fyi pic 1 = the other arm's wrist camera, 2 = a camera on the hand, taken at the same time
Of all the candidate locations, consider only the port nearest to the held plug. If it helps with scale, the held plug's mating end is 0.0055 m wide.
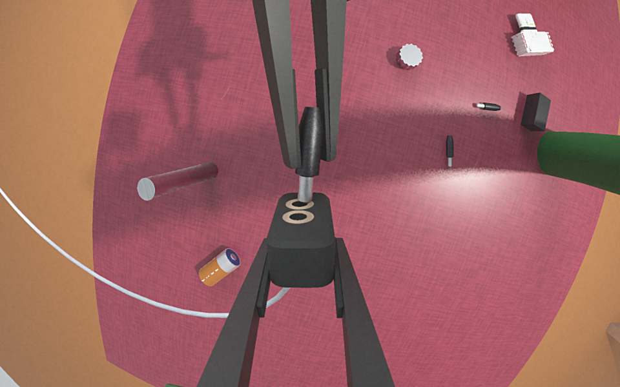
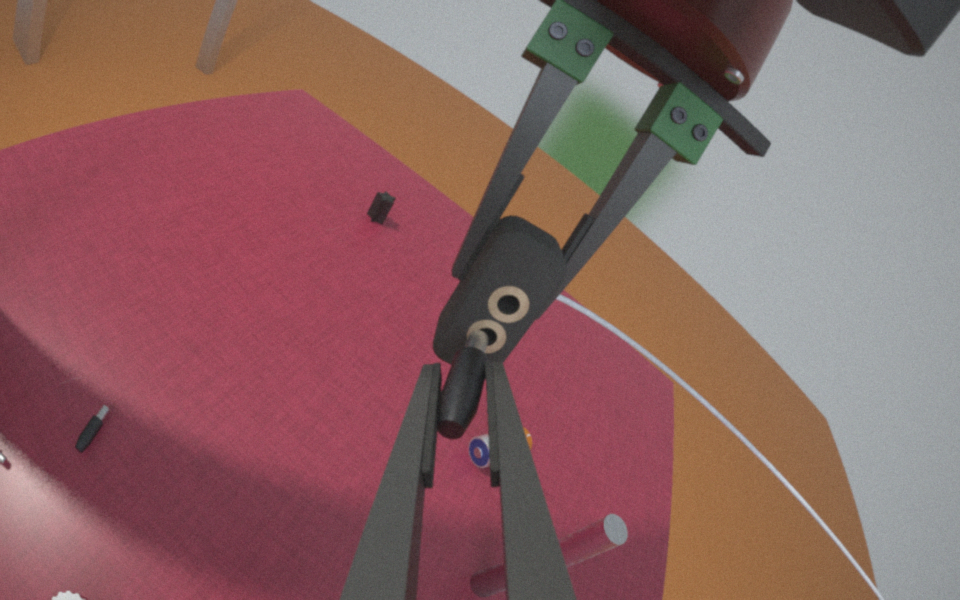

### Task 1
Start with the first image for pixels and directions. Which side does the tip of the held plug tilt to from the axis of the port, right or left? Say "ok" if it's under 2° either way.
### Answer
left

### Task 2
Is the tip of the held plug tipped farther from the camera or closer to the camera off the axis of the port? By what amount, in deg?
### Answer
closer, 4°

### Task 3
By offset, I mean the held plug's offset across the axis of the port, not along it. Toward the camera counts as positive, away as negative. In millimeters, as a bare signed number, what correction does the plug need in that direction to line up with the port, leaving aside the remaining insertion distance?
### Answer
1

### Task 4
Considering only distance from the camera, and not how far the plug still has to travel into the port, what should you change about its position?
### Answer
Move it closer to the camera
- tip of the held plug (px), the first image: [304, 202]
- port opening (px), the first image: [299, 204]
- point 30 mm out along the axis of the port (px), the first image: [297, 123]
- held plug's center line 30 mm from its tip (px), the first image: [311, 122]
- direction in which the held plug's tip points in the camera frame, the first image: [-0.09, 0.96, 0.26]
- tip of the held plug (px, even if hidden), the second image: [478, 337]
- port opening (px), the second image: [486, 336]
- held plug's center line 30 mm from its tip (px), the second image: [455, 412]
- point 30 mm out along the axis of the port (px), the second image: [482, 411]
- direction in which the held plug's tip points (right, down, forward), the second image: [0.16, -0.47, 0.87]
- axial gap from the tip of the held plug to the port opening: 0 mm
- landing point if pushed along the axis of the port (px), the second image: [478, 336]
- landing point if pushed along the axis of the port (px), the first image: [304, 203]

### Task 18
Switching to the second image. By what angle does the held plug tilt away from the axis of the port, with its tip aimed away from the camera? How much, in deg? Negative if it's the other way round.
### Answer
-1
